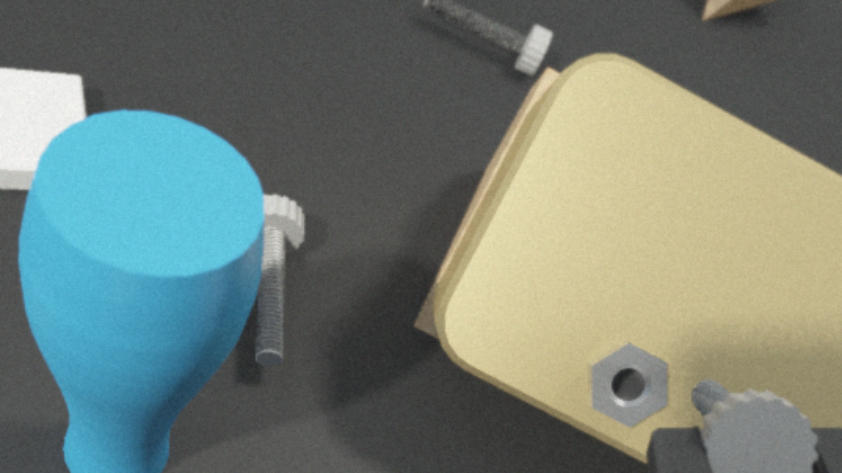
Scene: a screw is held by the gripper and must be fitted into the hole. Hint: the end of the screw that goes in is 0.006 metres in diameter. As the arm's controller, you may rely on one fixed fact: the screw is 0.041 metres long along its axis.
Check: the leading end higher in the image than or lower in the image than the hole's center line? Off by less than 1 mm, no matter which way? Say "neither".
neither
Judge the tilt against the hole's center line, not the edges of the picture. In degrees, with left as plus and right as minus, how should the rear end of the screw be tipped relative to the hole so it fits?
-8.7°
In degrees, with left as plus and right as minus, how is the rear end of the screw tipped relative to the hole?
+8.7°
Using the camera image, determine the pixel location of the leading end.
[707, 395]
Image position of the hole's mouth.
[629, 385]
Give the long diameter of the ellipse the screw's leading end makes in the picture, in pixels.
34
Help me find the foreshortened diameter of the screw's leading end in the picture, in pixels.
32
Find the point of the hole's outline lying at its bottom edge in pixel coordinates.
[628, 402]
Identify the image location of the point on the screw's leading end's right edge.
[724, 396]
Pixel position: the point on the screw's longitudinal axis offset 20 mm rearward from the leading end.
[730, 418]
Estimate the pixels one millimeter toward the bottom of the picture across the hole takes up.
5.1
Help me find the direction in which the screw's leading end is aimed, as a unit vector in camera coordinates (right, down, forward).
[0.15, -0.16, 0.98]
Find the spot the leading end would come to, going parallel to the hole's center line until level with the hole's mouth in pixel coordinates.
[684, 382]
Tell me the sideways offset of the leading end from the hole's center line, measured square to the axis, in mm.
10.7
